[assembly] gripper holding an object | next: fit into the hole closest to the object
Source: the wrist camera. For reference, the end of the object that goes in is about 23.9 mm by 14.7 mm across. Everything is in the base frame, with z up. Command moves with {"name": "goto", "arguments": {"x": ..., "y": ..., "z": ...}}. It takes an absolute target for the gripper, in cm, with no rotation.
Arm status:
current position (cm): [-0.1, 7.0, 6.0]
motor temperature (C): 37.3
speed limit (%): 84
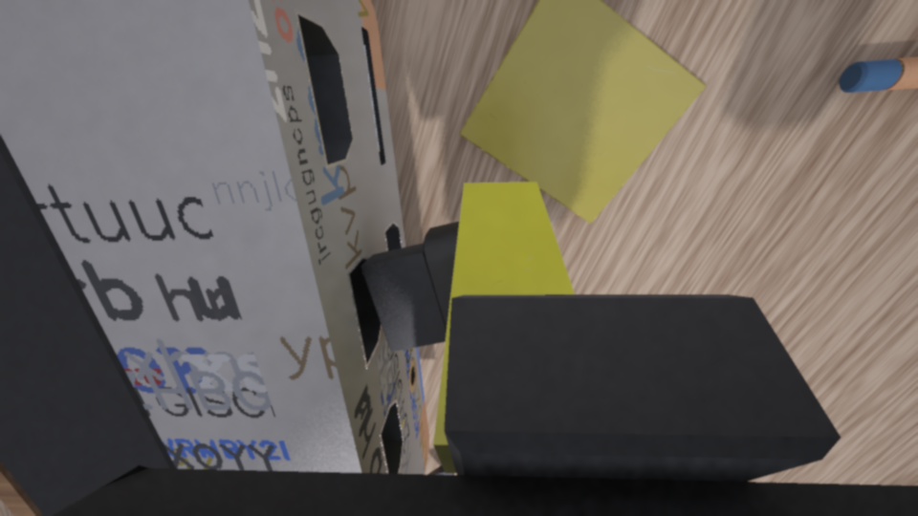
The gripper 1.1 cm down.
{"name": "goto", "arguments": {"x": -0.1, "y": 7.0, "z": 4.9}}
